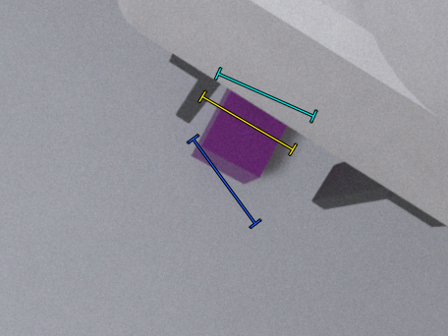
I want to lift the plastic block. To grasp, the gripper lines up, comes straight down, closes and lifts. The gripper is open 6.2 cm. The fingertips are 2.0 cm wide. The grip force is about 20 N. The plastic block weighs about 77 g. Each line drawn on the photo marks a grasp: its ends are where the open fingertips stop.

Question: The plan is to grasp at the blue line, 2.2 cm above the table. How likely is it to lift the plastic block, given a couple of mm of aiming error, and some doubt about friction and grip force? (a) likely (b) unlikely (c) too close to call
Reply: b
